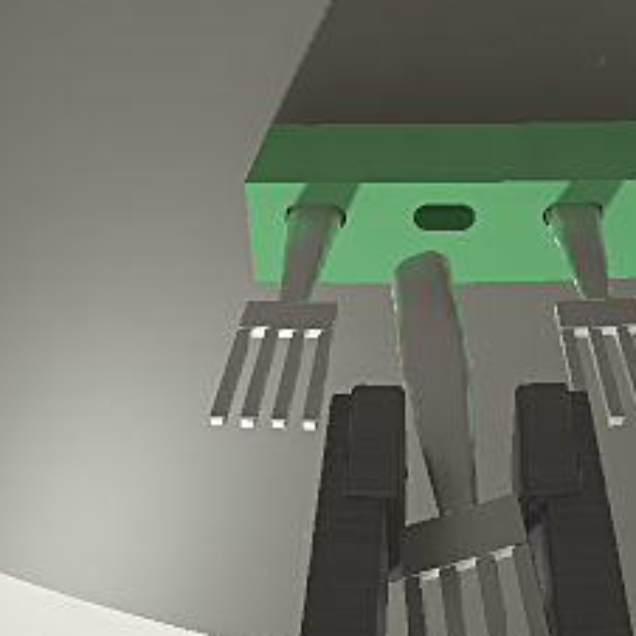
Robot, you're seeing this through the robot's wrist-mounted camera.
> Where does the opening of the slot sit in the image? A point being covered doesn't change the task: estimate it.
[444, 217]
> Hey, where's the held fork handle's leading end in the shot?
[419, 259]
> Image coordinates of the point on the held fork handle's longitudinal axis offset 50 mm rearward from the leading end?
[442, 410]
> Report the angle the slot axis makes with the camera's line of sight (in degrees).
27°
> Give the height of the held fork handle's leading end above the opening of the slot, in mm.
23.8 mm
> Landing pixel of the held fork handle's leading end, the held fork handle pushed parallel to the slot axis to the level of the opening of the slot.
[421, 210]
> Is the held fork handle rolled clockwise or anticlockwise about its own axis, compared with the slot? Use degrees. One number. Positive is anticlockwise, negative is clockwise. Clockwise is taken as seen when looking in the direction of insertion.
19
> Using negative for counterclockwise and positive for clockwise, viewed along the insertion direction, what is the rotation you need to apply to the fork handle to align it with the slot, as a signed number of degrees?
+19°
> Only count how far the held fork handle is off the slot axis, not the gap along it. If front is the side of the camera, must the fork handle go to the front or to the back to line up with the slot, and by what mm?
To the back, 1.9 mm.
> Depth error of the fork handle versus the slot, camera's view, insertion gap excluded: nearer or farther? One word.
nearer
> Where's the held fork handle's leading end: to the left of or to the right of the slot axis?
Left
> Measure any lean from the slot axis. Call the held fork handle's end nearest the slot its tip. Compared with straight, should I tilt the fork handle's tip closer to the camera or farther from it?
Farther from the camera.
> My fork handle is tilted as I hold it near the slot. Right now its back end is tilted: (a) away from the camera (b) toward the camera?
a
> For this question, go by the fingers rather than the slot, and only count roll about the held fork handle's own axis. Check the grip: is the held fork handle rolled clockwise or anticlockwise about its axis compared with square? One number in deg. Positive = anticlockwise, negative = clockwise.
19
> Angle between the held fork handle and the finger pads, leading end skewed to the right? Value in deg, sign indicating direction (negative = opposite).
-5
